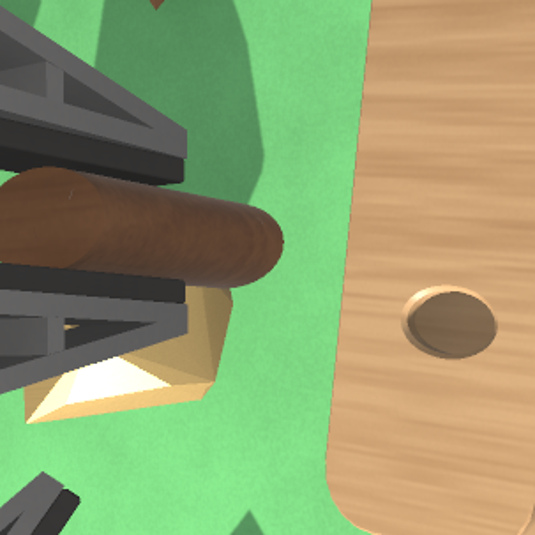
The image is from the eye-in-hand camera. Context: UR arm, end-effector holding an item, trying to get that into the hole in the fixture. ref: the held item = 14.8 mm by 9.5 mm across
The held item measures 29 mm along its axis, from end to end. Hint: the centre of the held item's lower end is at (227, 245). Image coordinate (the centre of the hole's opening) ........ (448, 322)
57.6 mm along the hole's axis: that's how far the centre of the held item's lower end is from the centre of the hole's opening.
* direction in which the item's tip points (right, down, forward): [0.50, 0.00, 0.86]
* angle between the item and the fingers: 3°
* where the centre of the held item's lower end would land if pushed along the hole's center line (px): (453, 277)
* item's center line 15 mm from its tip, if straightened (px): (138, 233)
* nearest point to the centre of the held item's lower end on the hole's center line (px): (221, 307)
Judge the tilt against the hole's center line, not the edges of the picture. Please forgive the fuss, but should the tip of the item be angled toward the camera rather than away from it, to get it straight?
Yes
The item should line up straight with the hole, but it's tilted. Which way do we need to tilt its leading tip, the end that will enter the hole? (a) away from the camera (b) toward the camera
b
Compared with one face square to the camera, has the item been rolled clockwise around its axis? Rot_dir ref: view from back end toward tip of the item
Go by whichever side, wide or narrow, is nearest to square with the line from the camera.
no
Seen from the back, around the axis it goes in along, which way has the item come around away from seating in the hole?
Counterclockwise
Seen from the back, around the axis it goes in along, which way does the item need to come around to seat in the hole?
Clockwise
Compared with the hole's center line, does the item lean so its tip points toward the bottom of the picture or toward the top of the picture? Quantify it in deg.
0°
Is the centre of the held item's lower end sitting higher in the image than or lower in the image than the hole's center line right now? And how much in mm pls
6.9 mm higher
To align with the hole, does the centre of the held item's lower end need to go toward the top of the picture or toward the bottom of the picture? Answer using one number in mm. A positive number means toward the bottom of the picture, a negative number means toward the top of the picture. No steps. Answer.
6.9
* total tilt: 2°
